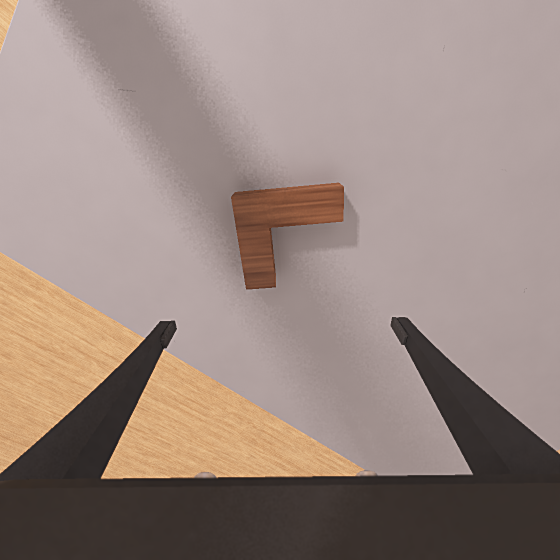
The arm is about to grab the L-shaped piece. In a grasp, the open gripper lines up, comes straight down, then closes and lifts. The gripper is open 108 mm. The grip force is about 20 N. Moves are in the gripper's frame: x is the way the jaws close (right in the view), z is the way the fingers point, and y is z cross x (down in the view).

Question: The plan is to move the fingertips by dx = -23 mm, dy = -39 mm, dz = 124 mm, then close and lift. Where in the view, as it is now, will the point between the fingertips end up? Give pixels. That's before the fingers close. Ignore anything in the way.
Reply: [253, 196]

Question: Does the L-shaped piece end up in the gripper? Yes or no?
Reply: No

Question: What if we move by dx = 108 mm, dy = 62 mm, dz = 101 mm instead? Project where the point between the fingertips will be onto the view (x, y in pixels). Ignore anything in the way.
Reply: [399, 310]

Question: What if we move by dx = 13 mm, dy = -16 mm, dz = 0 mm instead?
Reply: [310, 294]
